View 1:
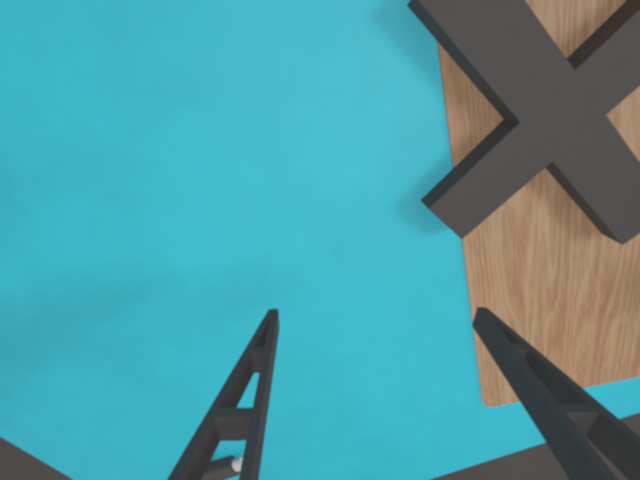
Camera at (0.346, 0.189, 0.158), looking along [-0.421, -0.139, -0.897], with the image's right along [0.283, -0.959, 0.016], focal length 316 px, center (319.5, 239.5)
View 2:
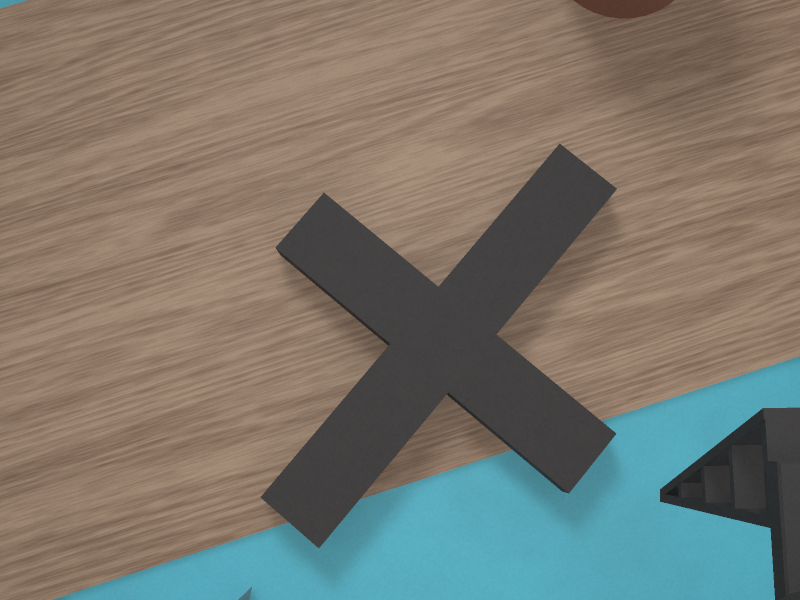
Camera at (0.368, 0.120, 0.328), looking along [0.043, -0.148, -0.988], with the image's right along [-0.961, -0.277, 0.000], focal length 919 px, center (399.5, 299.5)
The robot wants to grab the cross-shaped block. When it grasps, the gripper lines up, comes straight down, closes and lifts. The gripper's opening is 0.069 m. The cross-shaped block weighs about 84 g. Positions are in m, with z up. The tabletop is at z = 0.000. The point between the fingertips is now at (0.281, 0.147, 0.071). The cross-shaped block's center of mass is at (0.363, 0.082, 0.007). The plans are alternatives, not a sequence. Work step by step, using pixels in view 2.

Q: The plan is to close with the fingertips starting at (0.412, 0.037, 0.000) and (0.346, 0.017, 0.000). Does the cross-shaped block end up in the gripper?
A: Open fingertips: (346, 191) and (533, 187)
Their height above the table: 0.000 m
Way in: a finger hits the cross-shaped block at (545, 189).
Answer: No.

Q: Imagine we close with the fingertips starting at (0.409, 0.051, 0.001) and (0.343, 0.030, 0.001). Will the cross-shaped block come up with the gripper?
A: Open fingertips: (342, 228) and (531, 223)
Their height above the table: 0.001 m
Way in: a finger hits the cross-shaped block at (331, 209).
Answer: No.

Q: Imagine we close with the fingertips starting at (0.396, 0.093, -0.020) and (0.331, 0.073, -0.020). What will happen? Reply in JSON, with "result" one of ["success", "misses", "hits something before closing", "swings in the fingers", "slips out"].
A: Open fingertips: (347, 354) and (528, 350)
Their height above the table: -0.020 m
Way in: a finger hits the table at (535, 333).
Answer: {"result": "hits something before closing"}

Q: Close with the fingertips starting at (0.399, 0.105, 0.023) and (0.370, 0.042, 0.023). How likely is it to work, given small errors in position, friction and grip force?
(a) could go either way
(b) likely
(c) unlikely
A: Open fingertips: (320, 373) and (456, 221)
Their height above the table: 0.023 m
Way in: clear.
Between the pads: nothing. They close 0.009 m short of it.
Answer: c
